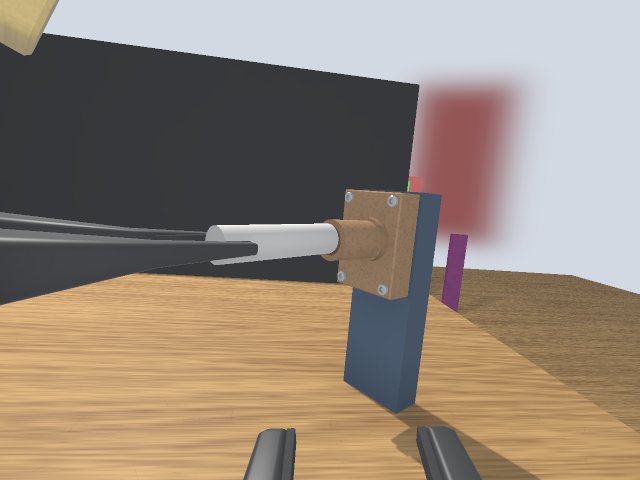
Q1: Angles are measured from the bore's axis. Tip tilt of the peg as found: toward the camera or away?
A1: As found, the tip is tilted 4° away from the camera.

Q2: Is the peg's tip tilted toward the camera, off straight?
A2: No.

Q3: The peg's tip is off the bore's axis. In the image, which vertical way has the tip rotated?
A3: Up

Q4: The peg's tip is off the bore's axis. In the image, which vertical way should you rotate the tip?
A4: Down

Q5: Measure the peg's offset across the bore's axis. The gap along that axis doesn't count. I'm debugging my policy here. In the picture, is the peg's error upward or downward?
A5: Upward
